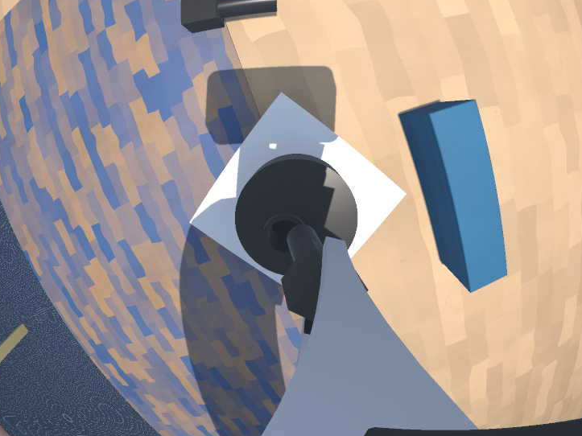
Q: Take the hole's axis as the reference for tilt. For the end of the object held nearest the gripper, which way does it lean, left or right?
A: right
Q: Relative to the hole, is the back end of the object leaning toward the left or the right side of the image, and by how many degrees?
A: Toward the right side, 9.2 degrees
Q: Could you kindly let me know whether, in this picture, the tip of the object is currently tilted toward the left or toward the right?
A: The tip is tilted toward the left.
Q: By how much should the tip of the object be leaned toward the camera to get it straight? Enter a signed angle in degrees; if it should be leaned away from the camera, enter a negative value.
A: -2.5°
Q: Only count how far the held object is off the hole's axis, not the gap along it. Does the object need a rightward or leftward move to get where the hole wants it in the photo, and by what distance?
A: Leftward, 9.6 mm
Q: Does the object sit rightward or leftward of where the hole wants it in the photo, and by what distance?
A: Rightward, 9.6 mm
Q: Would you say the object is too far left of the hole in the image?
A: No
